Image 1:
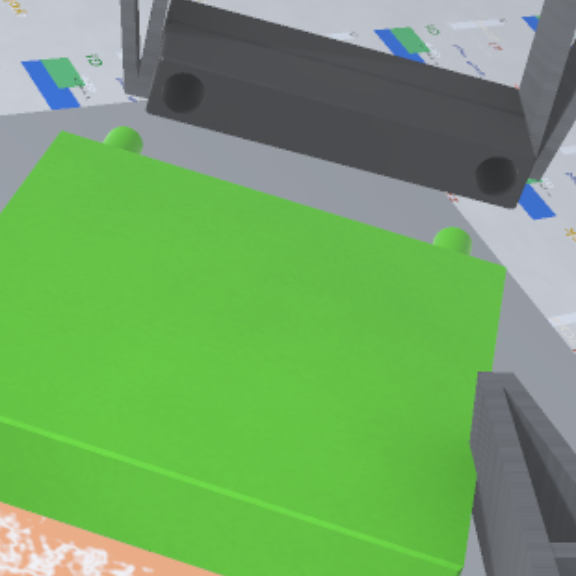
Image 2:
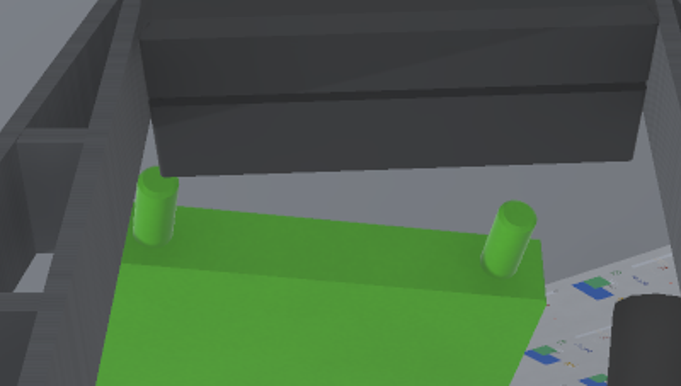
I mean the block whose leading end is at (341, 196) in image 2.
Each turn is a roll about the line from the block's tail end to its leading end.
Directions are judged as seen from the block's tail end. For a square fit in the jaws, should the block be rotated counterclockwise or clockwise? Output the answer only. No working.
Counterclockwise
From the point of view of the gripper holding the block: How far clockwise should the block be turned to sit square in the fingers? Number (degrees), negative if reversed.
-13
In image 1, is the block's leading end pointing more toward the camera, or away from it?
Away
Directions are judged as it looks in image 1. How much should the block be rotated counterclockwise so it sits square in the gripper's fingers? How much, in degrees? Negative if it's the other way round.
+13
